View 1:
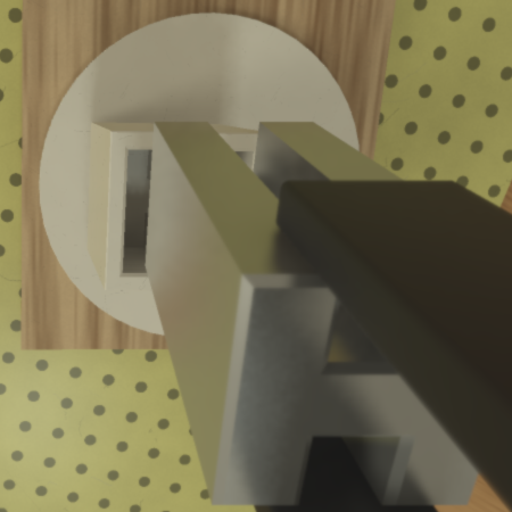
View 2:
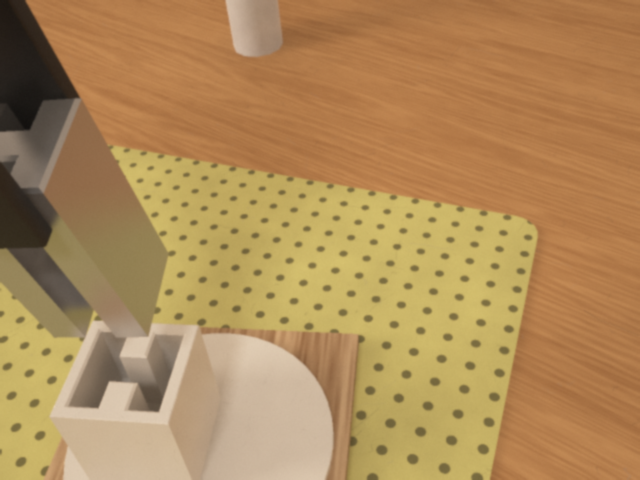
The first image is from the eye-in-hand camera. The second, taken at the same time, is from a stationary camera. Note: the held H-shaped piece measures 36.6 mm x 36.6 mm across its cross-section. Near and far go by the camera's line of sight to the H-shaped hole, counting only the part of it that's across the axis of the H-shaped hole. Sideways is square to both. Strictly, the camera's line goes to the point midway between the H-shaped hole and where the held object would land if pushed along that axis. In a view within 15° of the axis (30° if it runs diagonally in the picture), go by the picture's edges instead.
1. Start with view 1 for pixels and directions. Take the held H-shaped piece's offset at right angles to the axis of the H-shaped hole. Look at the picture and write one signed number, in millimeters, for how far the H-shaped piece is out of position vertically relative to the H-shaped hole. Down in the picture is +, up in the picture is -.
-9.1 mm
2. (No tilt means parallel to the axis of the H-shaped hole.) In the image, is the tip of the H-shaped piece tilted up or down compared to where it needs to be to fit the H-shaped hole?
up
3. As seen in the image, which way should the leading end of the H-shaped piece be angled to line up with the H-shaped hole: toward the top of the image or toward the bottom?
bottom
